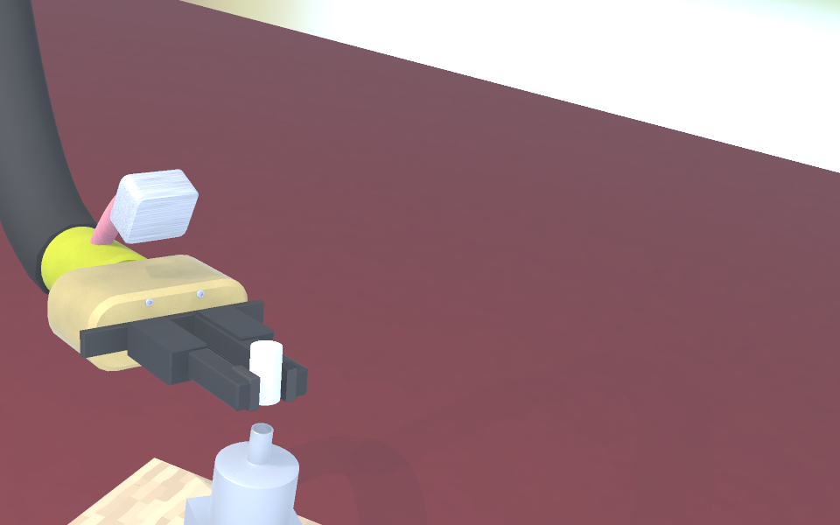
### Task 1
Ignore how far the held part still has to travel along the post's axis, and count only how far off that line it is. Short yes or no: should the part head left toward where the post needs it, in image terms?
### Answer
No
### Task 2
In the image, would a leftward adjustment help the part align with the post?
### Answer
No
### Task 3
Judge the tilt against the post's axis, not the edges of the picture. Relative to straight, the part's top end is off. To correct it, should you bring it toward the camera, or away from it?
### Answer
toward
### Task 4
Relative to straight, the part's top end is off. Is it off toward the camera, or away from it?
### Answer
away
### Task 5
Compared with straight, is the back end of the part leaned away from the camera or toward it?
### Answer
Away from the camera
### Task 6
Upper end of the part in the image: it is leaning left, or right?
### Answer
left
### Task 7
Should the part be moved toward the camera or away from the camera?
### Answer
toward the camera
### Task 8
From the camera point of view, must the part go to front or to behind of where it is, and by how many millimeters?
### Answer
To front, 5.2 mm
